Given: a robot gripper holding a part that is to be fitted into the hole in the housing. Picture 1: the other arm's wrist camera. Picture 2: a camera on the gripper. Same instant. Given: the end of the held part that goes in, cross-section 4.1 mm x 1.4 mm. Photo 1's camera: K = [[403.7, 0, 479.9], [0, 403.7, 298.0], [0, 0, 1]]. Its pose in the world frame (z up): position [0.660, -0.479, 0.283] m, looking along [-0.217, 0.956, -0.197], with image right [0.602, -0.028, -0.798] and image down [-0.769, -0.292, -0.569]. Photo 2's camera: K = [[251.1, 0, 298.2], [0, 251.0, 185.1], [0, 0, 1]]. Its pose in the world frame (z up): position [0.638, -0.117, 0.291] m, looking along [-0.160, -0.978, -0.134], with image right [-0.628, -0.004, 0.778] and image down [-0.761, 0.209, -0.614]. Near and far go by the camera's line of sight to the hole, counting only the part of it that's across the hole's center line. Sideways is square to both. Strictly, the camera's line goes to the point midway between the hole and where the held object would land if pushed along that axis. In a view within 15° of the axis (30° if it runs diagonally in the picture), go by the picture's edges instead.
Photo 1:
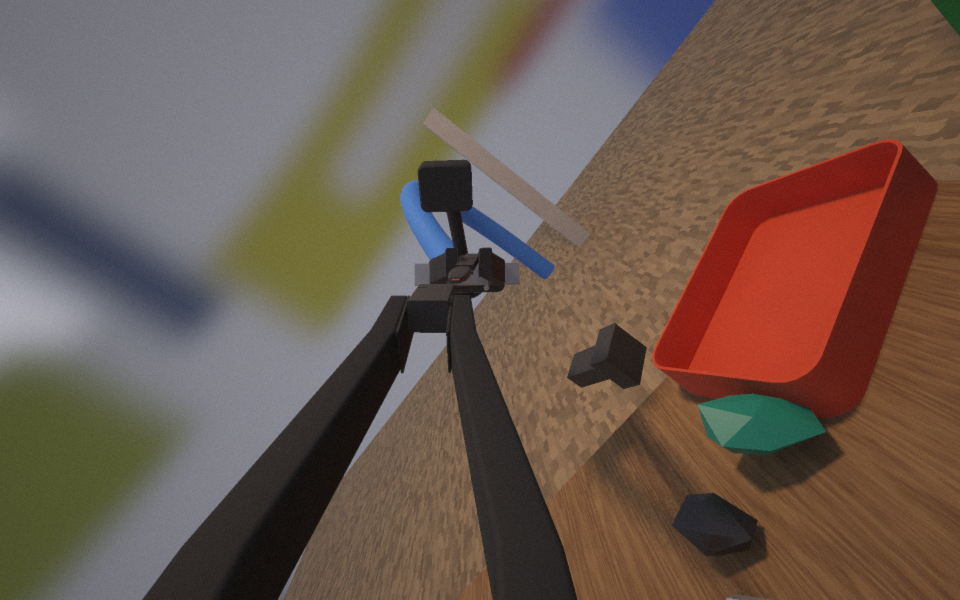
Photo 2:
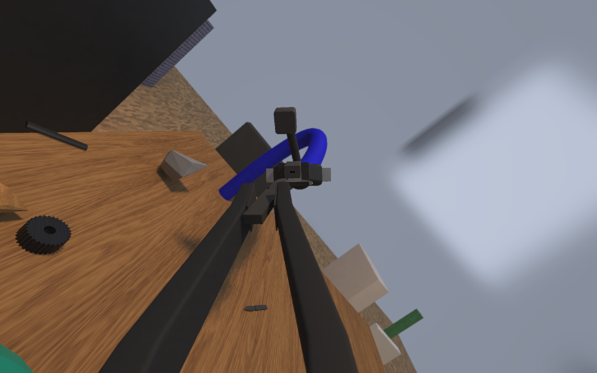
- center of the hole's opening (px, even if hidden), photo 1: [437, 298]
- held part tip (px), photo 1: [453, 282]
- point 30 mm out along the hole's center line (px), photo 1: [444, 281]
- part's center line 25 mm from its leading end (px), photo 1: [461, 272]
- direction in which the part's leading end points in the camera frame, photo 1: [-0.09, 0.25, -0.96]
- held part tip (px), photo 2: [283, 179]
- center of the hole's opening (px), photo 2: [292, 171]
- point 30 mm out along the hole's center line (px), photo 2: [289, 179]
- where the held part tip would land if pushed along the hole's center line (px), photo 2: [287, 172]
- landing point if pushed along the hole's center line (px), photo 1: [448, 298]

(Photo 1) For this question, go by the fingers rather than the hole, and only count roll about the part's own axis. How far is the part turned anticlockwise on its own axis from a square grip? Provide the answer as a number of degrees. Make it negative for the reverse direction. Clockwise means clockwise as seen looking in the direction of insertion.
0

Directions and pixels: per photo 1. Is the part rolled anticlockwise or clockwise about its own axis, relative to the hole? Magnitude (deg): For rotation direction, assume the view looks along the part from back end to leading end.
0°

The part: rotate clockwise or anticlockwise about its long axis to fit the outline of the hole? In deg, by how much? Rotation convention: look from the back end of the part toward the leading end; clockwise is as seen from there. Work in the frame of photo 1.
0°
